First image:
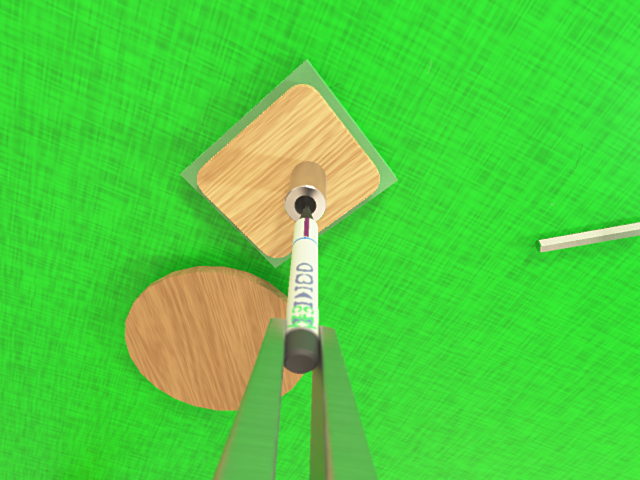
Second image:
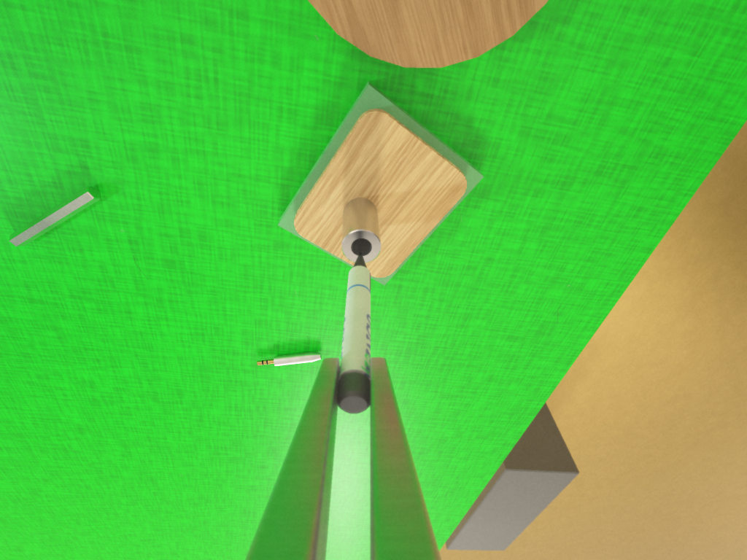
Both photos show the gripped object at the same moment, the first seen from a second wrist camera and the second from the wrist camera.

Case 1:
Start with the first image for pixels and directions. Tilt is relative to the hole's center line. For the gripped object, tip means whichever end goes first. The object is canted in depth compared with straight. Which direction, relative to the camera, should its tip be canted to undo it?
Away from the camera
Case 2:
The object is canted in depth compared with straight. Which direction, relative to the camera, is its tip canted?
Toward the camera
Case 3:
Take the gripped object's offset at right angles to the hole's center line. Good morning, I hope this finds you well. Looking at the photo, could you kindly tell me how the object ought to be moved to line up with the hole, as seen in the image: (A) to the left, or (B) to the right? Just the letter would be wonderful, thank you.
A
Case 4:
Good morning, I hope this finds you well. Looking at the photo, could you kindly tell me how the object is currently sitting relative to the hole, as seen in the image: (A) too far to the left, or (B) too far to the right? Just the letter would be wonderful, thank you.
B
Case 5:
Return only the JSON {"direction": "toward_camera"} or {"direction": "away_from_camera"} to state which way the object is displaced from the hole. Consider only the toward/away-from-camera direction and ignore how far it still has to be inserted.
{"direction": "toward_camera"}
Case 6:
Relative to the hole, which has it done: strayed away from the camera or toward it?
toward
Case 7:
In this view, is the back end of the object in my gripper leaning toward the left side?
No
